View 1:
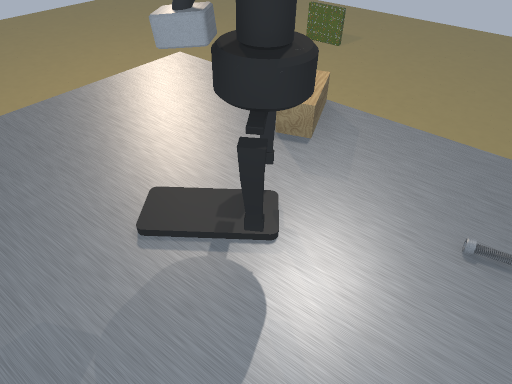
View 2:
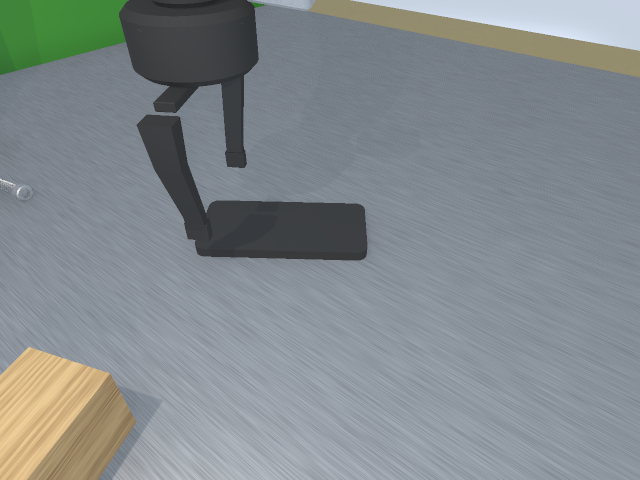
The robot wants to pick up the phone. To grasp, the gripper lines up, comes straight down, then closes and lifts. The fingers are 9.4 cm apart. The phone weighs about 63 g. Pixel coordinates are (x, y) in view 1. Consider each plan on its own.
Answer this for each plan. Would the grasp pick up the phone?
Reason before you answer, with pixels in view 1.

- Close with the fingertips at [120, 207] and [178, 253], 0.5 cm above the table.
Way in: clear.
The fingers overlap it by 0.4 cm from their tips.
They meet a corner or a slope.
That's too steep for friction to hold.
Answer: No

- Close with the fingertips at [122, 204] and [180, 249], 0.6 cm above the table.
Way in: clear.
The fingers overlap it by 0.3 cm from their tips.
They meet a corner or a slope.
That's too steep for friction to hold.
Answer: No

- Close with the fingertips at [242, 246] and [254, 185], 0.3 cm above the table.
Way in: clear.
The fingers overlap it by 0.5 cm from their tips.
Width at the pads: 6.8 cm
Once gripped, the pads press on it about 5° from head-on.
Weight: about 63 g
Center of mass: [210, 211], 4.0 cm horizontally from the middle of where it's gripped
The pads can hold that.
Answer: Yes

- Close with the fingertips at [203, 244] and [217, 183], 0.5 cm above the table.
Way in: clear.
The fingers overlap it by 0.3 cm from their tips.
Width at the pads: 6.7 cm
Once gripped, the pads press on it head-on.
Weight: about 63 g
Center of mass: [210, 211], 0.0 cm horizontally from the middle of where it's gripped
The pads can hold that.
Answer: Yes

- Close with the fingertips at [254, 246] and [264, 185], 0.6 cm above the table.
Way in: clear.
The fingers overlap it by 0.3 cm from their tips.
Width at the pads: 6.8 cm
Once gripped, the pads press on it head-on.
Weight: about 63 g
Center of mass: [210, 211], 5.1 cm horizontally from the middle of where it's gripped
The pads can hold that.
Answer: Yes

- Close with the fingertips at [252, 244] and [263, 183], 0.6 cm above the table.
Way in: clear.
The fingers overlap it by 0.3 cm from their tips.
Width at the pads: 6.8 cm
Once gripped, the pads press on it about 5° from head-on.
Weight: about 63 g
Center of mass: [210, 211], 4.9 cm horizontally from the middle of where it's gripped
The pads can hold that.
Answer: Yes

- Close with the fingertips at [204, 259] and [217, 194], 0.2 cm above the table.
Way in: a finger hits the phone at [211, 189].
Answer: No
